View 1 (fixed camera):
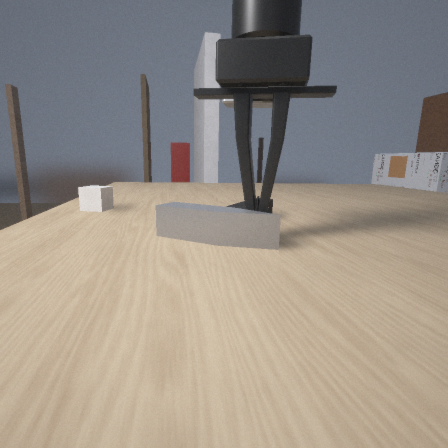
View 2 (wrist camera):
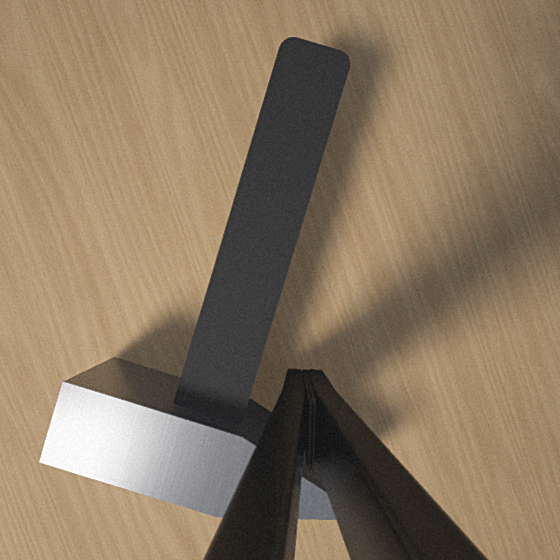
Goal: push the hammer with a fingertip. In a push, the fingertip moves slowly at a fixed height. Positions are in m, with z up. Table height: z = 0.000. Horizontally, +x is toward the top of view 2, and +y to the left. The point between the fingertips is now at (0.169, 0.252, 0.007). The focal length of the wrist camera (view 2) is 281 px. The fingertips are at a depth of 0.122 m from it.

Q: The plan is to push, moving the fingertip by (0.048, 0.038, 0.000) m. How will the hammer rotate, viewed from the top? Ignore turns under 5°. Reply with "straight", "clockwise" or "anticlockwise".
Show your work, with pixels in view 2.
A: The push goes from (304, 395) to (215, 284).
In view 2, it goes mostly up.
The center of mass is at (197, 421). Projected to the push's height, it's at (202, 412).
The push's line passes right of the center of mass.
Pushing up, right of the center of mass, turns it counterclockwise.
Answer: anticlockwise

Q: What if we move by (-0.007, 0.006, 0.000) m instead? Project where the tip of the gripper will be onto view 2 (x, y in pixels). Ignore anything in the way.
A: (290, 410)

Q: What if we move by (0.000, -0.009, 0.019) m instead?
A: (331, 417)

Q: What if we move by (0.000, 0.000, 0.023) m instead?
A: (309, 423)

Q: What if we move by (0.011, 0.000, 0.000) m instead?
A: (304, 369)

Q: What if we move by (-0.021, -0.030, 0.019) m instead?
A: (390, 473)
